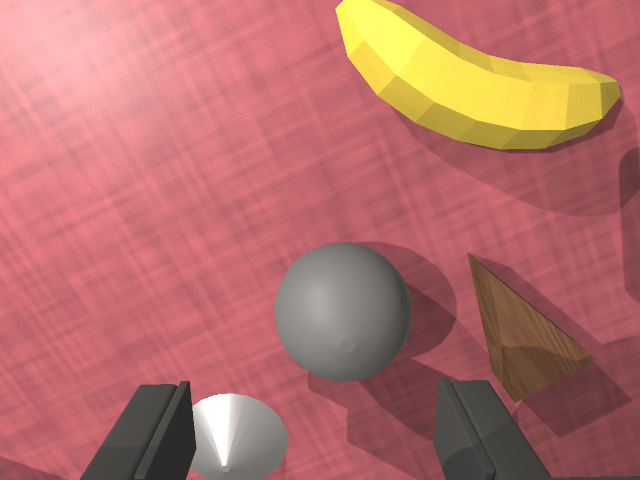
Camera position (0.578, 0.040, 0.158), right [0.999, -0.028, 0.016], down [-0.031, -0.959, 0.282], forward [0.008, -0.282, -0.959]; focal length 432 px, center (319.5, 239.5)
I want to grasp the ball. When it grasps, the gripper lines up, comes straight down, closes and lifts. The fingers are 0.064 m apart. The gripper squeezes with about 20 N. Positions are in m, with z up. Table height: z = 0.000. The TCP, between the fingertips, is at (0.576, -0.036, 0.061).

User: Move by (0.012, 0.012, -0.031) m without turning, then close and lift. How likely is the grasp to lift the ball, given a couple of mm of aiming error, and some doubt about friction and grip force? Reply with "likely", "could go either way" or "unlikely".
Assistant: could go either way

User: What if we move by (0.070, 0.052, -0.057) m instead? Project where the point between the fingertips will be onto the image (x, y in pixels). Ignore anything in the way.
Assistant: (506, 176)

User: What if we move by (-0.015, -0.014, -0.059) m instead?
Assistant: (279, 345)
